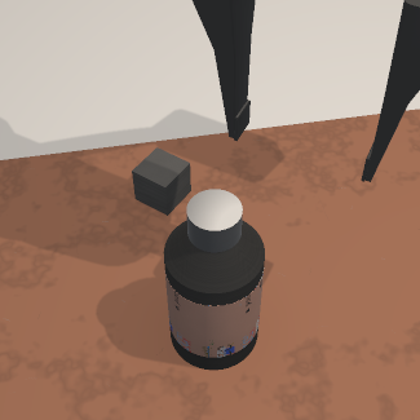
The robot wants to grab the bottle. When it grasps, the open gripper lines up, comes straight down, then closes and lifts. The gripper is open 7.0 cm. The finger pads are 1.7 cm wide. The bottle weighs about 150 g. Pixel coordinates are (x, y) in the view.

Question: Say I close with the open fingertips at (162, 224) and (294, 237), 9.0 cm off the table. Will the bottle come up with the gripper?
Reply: Yes.
